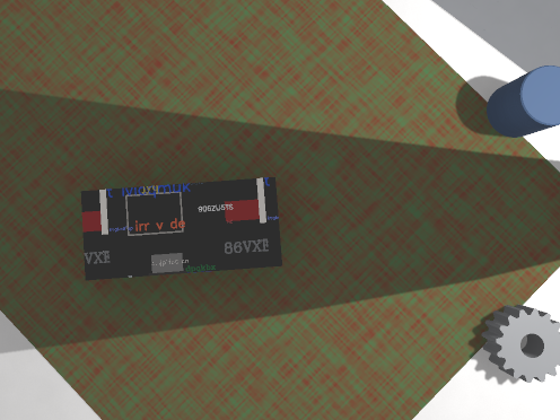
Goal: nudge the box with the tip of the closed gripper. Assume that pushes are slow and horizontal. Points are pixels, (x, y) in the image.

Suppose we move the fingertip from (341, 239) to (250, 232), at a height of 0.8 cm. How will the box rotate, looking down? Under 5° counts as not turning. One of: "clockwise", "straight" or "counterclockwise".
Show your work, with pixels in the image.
In the image, it goes mostly left.
The center of mass is at (183, 228).
The push's line passes through the center of mass.
Pushing left, through the center of mass, slides it with almost no turn.
Answer: straight
